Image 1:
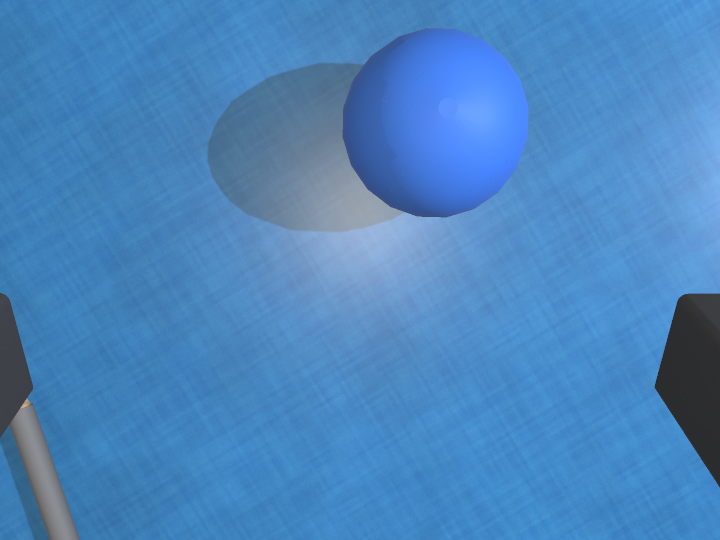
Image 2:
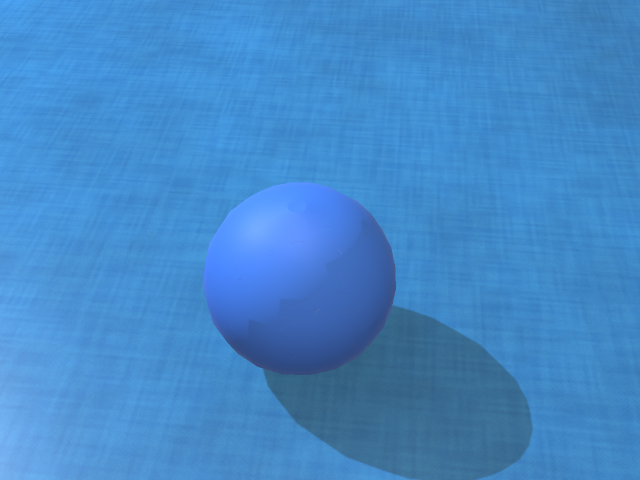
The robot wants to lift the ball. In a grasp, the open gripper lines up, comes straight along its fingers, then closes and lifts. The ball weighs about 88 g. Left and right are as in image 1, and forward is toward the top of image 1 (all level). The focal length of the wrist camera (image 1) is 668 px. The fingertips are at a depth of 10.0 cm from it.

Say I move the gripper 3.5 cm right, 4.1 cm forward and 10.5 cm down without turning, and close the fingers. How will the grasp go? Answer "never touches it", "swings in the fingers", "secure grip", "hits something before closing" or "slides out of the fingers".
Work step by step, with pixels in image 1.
Open fingertips: [304, 154] and [618, 156]
Their height above the table: 6.9 cm
Way in: clear.
Between the pads: nothing. They close 0.6 cm short of it.
Answer: never touches it
